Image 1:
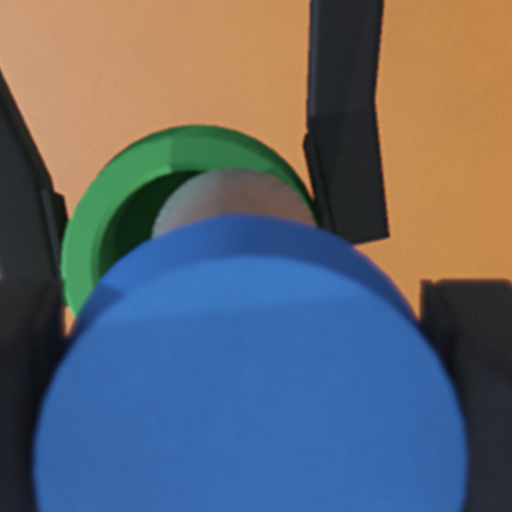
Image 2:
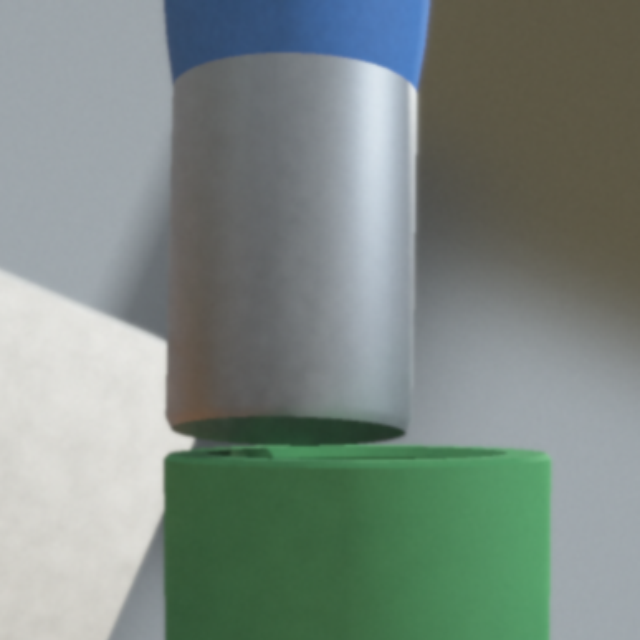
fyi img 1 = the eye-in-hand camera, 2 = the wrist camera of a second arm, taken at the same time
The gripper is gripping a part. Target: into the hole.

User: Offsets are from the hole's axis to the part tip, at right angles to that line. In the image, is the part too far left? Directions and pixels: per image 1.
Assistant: No
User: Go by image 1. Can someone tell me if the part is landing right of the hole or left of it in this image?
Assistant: It's landing right of it.
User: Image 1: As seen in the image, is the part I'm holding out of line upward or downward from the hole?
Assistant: upward
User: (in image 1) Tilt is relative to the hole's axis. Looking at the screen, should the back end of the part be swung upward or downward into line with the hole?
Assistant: upward
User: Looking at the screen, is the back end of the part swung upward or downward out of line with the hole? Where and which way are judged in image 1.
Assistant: downward
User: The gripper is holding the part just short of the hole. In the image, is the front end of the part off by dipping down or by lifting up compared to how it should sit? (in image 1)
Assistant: up
